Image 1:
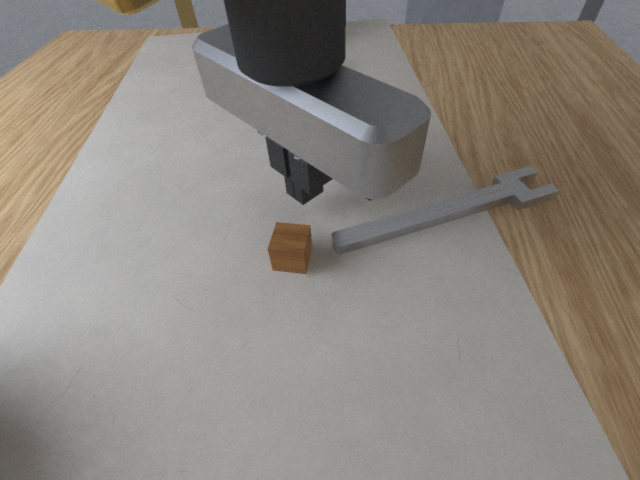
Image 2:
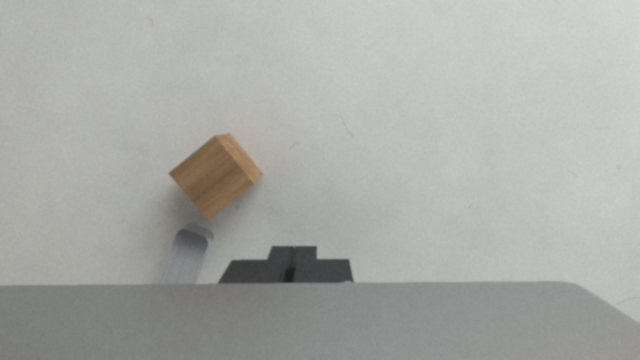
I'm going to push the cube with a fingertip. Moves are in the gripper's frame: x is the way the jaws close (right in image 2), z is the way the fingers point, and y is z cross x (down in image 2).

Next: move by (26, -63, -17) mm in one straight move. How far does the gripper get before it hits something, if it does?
All the way

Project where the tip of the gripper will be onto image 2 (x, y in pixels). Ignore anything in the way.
(368, 101)

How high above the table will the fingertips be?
32 mm

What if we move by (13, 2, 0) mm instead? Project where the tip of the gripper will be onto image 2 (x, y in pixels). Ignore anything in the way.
(327, 272)

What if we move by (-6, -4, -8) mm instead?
(276, 269)
